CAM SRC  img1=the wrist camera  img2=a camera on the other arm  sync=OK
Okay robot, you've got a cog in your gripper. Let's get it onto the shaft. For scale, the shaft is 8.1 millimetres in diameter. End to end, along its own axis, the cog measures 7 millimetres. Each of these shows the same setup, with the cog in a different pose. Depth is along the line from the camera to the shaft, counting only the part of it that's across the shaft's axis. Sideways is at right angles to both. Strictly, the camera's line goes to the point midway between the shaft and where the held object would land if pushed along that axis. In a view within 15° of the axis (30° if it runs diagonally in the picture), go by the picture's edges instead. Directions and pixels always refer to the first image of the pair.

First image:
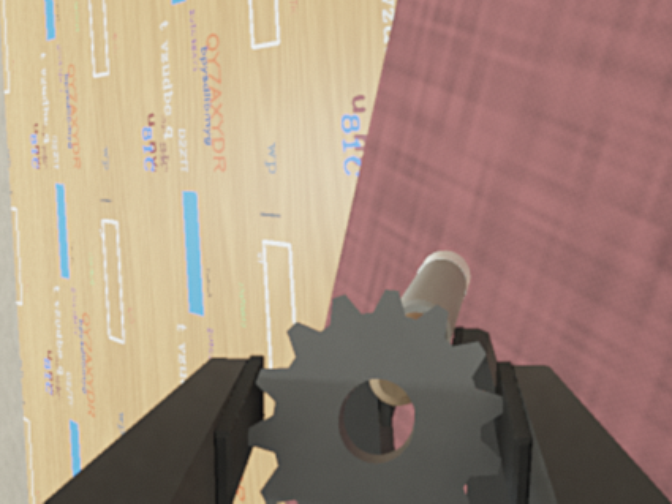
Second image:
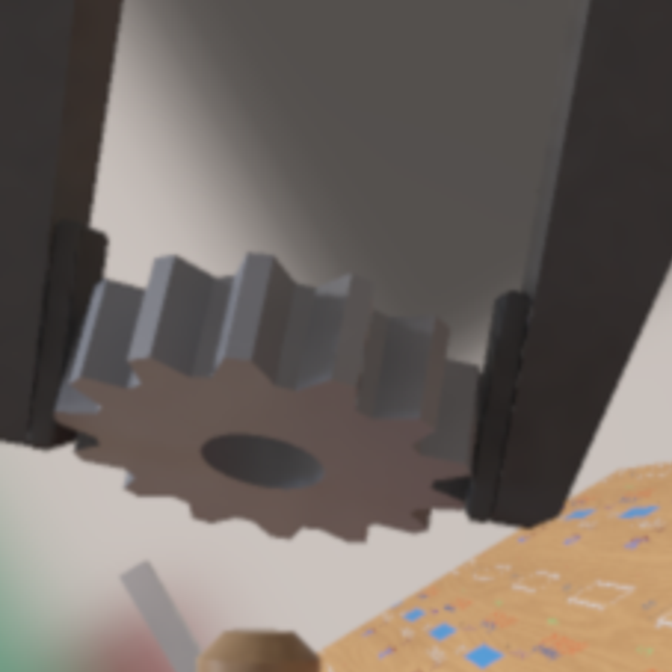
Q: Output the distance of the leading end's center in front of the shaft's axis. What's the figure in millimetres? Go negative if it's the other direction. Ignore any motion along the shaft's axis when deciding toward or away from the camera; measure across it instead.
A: 0.0
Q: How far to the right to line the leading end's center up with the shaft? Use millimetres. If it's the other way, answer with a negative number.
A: 0.0
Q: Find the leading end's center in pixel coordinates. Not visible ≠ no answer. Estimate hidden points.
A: [379, 415]
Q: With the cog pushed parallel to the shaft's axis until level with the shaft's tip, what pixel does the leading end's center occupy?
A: [395, 380]
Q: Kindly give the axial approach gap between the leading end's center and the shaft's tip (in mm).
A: 11.1

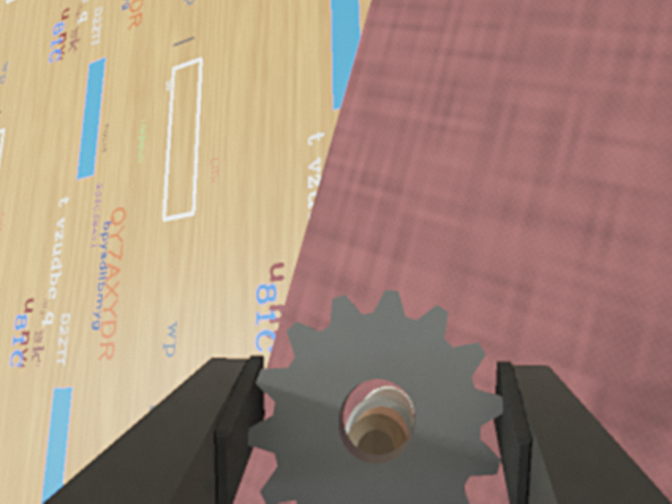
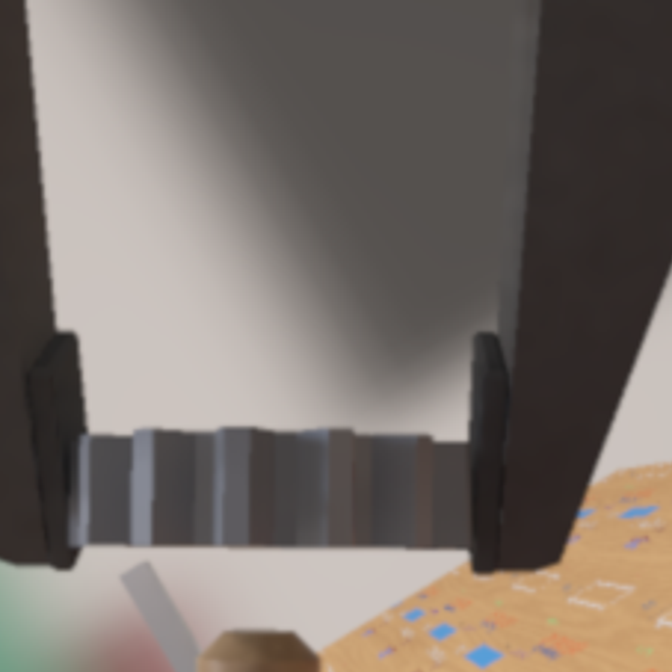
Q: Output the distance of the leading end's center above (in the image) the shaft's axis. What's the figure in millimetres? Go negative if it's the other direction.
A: 4.3
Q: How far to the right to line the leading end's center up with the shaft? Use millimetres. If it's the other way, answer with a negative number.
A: -0.6
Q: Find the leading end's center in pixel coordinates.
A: [379, 415]
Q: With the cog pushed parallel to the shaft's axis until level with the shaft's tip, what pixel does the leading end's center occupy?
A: [380, 412]
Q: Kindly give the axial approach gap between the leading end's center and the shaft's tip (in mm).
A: 5.5

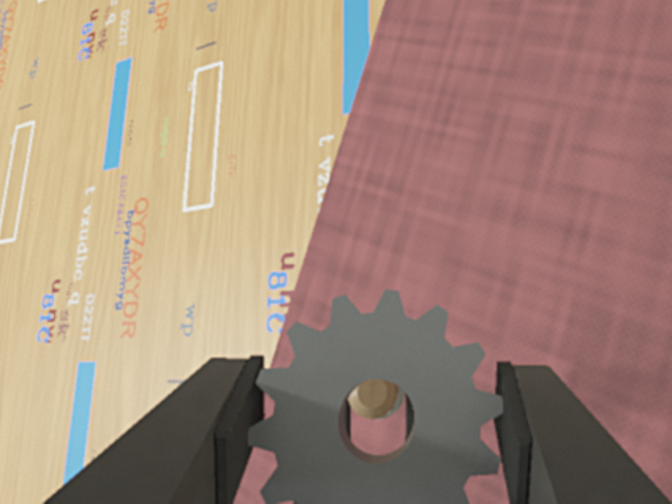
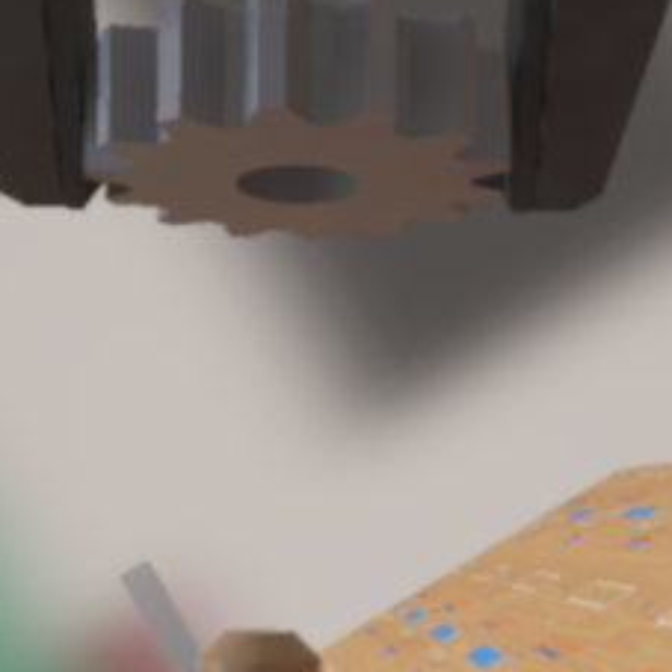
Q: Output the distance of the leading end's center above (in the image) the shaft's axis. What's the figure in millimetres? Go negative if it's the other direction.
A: -1.5
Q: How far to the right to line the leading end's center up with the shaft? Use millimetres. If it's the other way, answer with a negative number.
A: -2.2
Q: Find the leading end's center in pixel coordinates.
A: [379, 415]
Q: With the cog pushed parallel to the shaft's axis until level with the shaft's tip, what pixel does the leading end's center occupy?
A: [385, 402]
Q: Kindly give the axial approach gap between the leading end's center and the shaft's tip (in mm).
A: 29.2

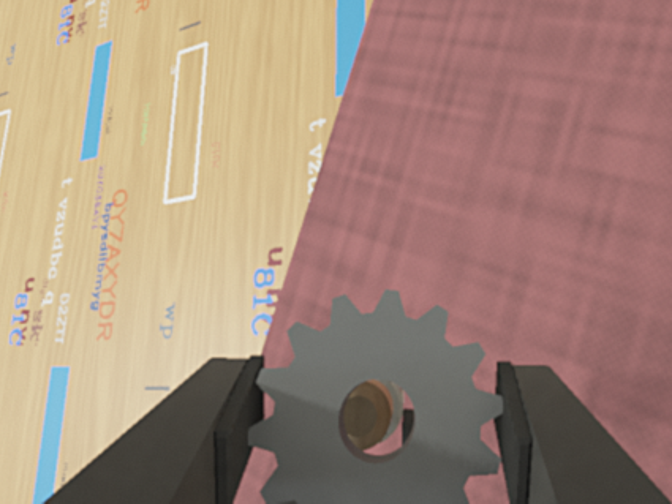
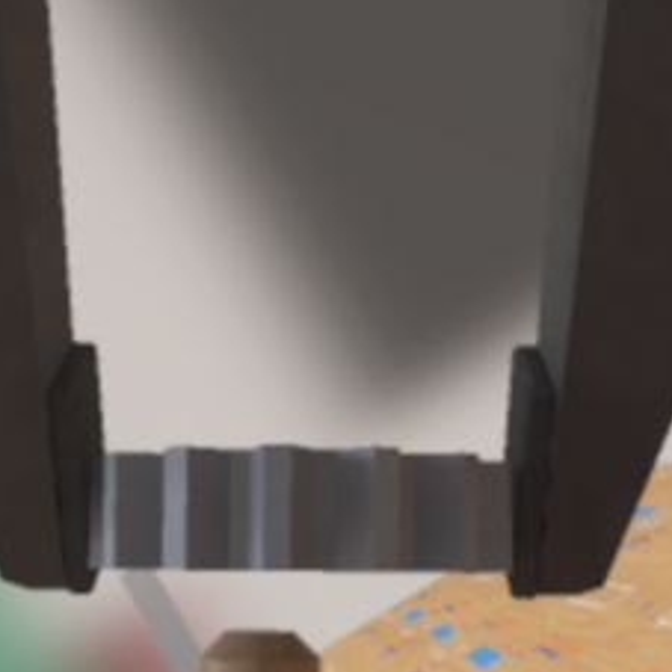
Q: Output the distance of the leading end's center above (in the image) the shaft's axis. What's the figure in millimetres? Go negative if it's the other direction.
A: 0.3
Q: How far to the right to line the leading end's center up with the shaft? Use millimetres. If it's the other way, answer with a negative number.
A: -2.7
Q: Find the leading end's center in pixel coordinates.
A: [379, 415]
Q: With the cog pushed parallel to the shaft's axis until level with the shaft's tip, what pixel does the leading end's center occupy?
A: [380, 413]
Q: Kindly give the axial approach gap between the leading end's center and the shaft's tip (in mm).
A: 4.0
